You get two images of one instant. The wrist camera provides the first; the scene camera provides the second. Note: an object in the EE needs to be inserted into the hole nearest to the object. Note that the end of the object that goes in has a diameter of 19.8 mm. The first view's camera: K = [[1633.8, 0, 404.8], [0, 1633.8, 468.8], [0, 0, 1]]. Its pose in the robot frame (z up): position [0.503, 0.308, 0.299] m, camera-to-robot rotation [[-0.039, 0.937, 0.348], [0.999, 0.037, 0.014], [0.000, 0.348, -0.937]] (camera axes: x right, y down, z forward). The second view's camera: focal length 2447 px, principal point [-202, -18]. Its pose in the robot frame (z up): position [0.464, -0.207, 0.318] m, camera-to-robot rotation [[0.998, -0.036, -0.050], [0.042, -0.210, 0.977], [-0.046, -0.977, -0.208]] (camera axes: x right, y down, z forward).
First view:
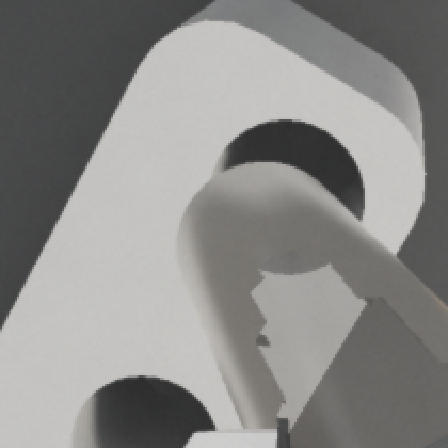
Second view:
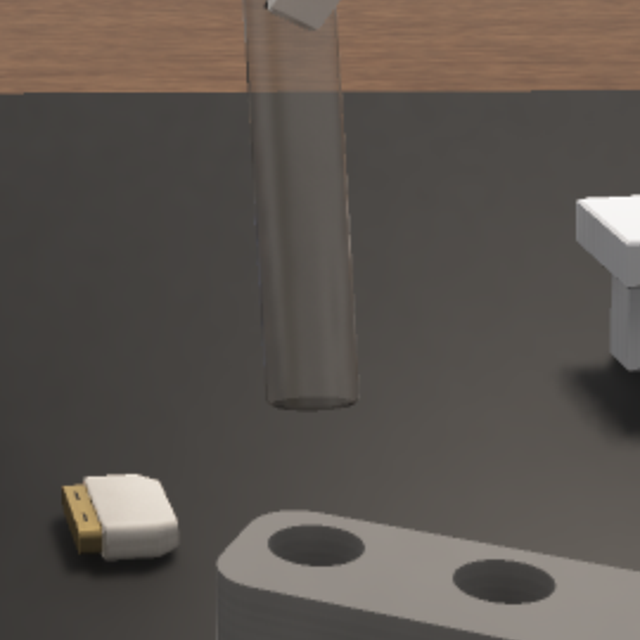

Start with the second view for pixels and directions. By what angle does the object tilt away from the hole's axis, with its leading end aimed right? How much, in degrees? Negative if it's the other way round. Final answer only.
3
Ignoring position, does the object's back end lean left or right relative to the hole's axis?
left
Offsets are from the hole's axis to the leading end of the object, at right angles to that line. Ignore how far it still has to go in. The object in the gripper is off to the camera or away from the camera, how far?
To the camera, 0.7 mm.
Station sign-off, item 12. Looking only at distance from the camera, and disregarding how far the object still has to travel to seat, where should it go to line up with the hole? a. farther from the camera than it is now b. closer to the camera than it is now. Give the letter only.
a
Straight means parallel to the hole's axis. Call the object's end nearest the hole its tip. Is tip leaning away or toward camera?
toward
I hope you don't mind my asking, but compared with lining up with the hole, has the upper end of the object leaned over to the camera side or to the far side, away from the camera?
Far side
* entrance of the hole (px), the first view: [287, 198]
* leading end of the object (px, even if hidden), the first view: [262, 247]
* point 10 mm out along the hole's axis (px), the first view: [281, 213]
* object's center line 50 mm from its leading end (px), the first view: [342, 366]
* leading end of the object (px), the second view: [312, 403]
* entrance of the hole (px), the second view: [316, 545]
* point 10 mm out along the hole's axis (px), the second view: [315, 502]
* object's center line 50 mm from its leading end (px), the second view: [299, 171]
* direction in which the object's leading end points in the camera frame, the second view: [0.06, 1.00, -0.01]
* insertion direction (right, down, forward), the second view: [0.05, 0.98, 0.21]
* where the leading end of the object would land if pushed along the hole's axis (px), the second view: [313, 546]
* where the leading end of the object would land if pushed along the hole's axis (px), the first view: [282, 192]
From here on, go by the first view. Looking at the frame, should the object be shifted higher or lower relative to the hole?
Lower
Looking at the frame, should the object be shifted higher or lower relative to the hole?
Lower
